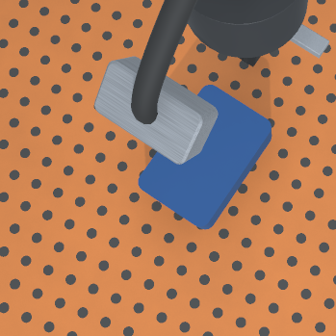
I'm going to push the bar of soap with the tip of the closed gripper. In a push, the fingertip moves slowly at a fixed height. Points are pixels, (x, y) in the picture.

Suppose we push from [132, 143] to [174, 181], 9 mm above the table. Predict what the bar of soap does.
It slides, and turns counterclockwise by about 25° (seen from above).
